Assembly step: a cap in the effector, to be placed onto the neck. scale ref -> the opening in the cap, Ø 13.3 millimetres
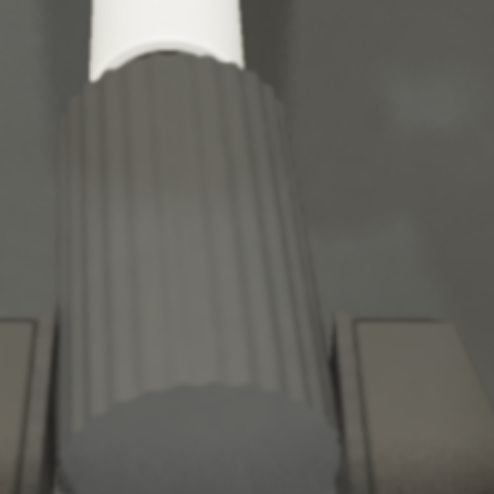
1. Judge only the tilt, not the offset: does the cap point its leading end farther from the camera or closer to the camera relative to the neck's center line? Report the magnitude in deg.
closer, 1 degree
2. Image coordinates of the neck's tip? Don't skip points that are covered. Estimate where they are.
[167, 97]
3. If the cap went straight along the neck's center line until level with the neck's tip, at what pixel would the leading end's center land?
[172, 98]
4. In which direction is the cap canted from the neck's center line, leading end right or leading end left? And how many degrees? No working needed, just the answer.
left, 2 degrees
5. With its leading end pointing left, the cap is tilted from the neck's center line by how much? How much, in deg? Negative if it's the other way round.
2
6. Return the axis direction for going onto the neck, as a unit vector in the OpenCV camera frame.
[-0.03, -0.64, 0.76]
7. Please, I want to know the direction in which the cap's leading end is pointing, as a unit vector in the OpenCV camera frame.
[-0.07, -0.66, 0.75]
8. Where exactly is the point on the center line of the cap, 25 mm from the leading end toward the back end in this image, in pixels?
[196, 417]
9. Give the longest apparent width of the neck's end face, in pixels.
155 px
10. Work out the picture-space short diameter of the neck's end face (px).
116 px
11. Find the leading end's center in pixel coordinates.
[172, 139]
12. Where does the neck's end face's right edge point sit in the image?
[245, 96]
